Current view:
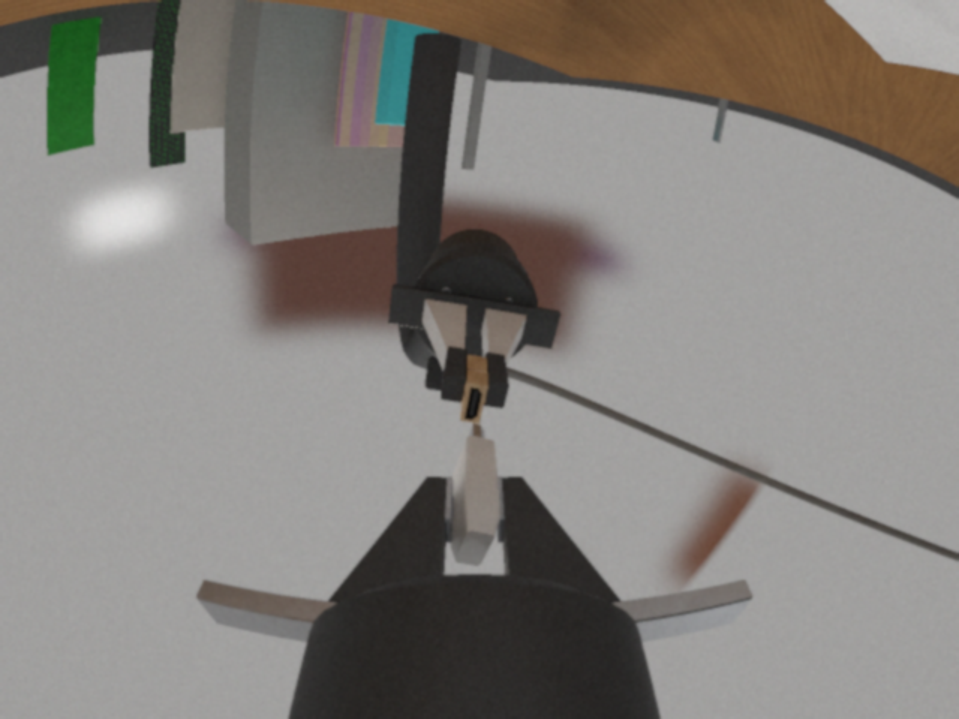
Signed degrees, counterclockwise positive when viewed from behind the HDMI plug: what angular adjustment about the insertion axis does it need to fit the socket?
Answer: +6
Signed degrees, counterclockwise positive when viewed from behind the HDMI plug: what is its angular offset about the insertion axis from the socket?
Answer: -6
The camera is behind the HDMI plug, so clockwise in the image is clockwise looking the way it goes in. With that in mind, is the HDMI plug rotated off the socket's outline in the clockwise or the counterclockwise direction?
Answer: It's rotated off in the clockwise direction.
